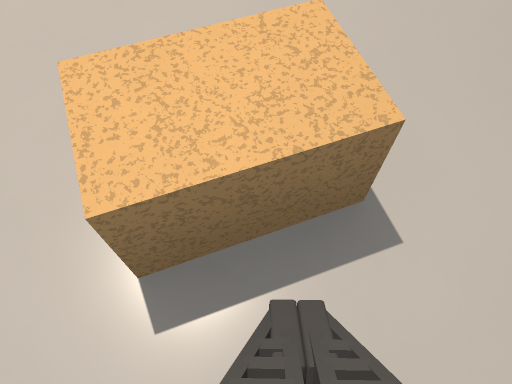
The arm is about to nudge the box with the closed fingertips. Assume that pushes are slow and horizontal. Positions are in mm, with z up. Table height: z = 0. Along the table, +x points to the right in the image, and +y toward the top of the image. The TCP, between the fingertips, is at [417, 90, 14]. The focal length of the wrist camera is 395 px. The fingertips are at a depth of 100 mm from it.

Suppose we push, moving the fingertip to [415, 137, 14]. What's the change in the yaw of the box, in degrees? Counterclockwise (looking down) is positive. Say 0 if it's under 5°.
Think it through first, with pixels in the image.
The push goes from [295, 315] to [281, 158].
In the image, it goes mostly up.
The center of mass is at [228, 139]. Projected to the push's height, it's at [229, 153].
The push's line passes right of the center of mass.
Pushing up, right of the center of mass, turns it counterclockwise.
Answer: 19
